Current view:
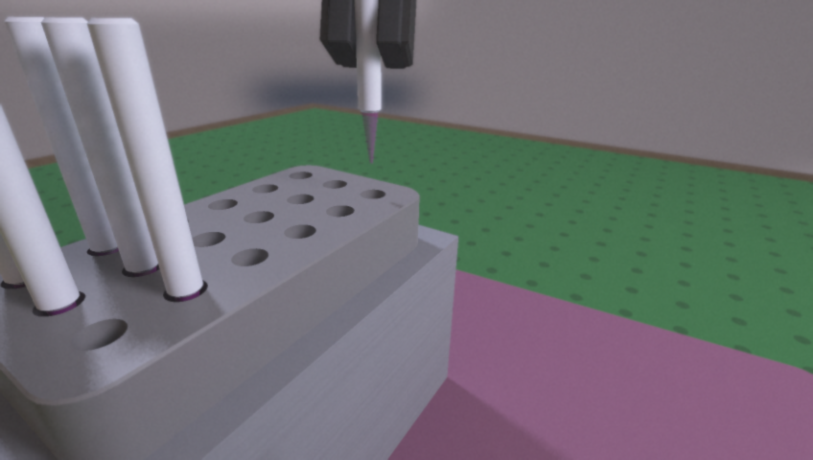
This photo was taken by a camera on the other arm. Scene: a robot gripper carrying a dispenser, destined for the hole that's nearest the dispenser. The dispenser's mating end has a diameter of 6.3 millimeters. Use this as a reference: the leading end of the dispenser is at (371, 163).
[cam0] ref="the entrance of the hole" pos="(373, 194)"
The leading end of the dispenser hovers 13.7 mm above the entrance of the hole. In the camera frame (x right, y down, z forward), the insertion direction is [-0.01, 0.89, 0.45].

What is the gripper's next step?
It's lined up and straight, so push it straight in.

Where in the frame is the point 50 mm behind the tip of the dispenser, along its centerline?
(367, 24)

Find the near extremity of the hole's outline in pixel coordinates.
(373, 199)

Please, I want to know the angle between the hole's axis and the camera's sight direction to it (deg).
68°

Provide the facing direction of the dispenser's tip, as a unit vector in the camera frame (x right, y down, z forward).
[-0.01, 0.89, 0.45]

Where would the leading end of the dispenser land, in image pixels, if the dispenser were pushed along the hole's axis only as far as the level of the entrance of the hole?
(371, 194)

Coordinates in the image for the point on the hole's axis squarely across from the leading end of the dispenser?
(372, 162)

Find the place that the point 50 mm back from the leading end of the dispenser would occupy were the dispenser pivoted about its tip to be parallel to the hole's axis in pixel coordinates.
(367, 24)
